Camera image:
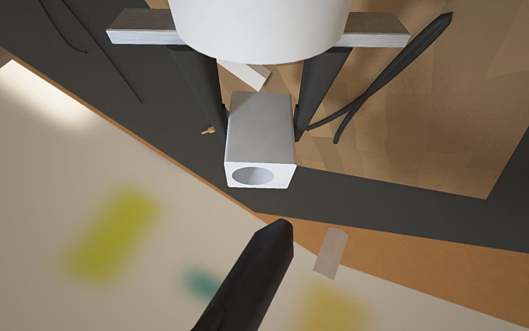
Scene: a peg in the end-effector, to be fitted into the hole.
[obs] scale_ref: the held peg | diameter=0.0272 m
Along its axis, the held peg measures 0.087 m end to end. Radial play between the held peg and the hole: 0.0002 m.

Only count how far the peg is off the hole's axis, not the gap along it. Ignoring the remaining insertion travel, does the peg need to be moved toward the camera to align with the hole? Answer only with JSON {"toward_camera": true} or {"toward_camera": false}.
{"toward_camera": true}

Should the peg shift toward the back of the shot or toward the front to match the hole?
Toward the front

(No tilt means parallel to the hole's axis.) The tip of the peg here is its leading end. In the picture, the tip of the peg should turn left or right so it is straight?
left

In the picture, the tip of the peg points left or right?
right

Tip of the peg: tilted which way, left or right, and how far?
30° to the right

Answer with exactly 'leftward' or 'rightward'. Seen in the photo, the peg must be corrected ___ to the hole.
leftward

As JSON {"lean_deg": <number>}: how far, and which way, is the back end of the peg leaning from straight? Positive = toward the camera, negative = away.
{"lean_deg": 14}
